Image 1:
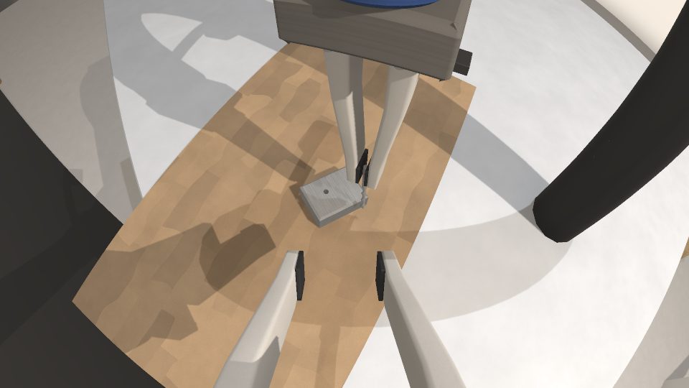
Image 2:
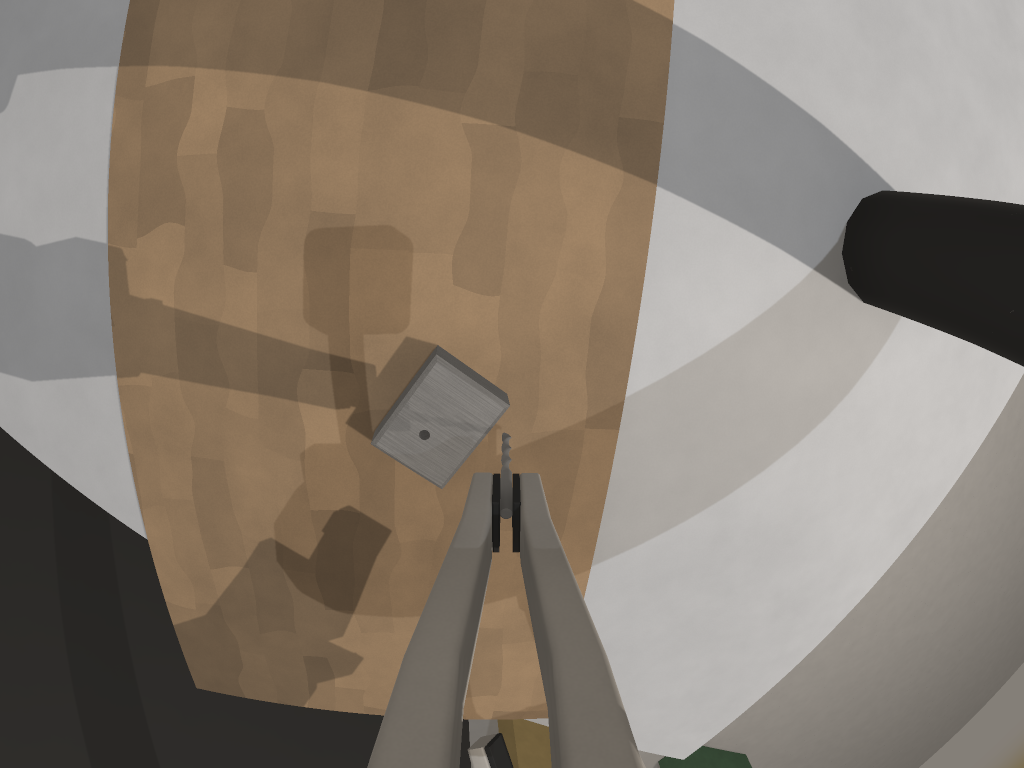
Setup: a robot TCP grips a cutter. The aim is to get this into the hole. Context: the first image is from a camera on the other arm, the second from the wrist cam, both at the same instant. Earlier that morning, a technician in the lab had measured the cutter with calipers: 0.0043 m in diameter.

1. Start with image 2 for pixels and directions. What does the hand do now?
Swing the cutter's back end 5° to the right, pivoting on its leading end. Shift the cutter 36.0 mm to the left and 1.4 mm nearer to the camera. Then guide it straight in.
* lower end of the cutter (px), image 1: (362, 207)
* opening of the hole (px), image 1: (326, 191)
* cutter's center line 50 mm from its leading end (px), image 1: (365, 176)
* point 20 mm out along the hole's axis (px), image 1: (326, 180)
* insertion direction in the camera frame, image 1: [-0.08, 0.48, 0.88]
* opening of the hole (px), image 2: (424, 435)
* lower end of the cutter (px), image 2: (506, 435)
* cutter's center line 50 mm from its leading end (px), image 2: (506, 493)
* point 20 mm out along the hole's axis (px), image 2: (421, 455)
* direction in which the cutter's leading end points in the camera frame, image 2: [-0.01, -0.33, 0.95]
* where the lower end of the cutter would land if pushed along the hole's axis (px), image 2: (506, 435)
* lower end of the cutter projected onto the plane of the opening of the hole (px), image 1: (362, 207)
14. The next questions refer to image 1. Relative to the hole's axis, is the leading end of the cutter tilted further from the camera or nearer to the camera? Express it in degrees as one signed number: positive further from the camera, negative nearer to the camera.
-1
